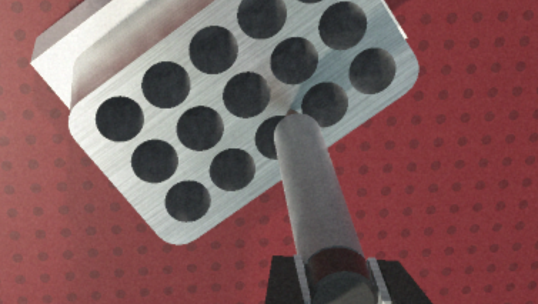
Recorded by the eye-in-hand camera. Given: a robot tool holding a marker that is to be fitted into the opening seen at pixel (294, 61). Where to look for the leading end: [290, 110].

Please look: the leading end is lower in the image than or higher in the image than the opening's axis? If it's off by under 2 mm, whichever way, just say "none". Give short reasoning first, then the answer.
Leading end at [290, 110], opening at [294, 61]
Gap along the axis ≈ 0.2 mm
Pushed straight in, it lands at [290, 110]
Its miss has a component of 49.2 px toward the bottom of the picture
Scale that way ≈ 2.68 px/mm
Offset = 49.2 / 2.68 = 18.4 mm
=> Lower
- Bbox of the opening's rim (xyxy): [270, 36, 318, 84]
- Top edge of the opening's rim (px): [295, 36]
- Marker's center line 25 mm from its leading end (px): [297, 134]
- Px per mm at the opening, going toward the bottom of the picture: 2.7
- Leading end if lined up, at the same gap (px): [294, 61]
